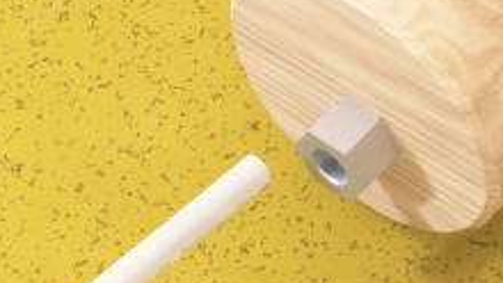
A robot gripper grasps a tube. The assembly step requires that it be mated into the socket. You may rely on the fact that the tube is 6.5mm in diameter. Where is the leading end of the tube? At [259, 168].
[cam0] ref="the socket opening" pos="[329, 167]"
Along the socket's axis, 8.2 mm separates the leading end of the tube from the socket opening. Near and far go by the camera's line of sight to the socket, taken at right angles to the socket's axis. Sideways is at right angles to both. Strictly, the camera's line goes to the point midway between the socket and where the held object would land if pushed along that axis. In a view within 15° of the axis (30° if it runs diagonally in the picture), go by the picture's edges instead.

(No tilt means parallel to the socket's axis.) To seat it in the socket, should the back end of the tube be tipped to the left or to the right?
right
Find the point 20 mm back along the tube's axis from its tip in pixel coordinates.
[180, 233]
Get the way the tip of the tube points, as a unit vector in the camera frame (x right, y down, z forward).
[0.68, -0.55, 0.48]
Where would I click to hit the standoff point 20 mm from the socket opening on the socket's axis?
[259, 237]
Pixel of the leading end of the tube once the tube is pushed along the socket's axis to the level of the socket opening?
[287, 140]
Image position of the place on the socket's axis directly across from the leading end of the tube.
[301, 195]
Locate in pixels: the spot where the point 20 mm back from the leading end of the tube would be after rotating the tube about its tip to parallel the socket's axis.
[188, 239]
